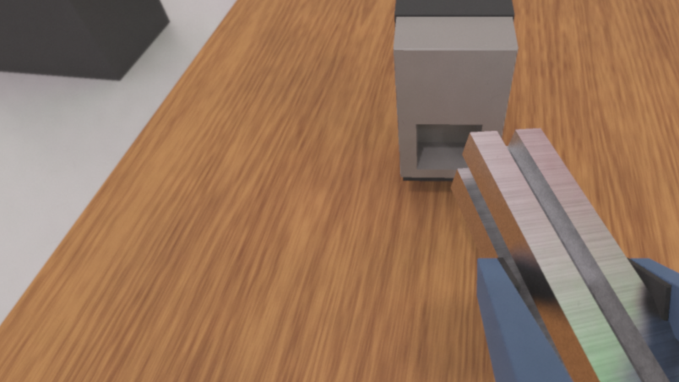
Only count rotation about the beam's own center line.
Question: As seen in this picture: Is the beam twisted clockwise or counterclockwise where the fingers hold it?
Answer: Clockwise
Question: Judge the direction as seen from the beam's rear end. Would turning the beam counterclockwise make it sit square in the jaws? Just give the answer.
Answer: Yes
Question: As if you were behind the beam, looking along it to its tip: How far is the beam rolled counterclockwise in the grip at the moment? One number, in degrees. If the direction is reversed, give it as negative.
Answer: -11
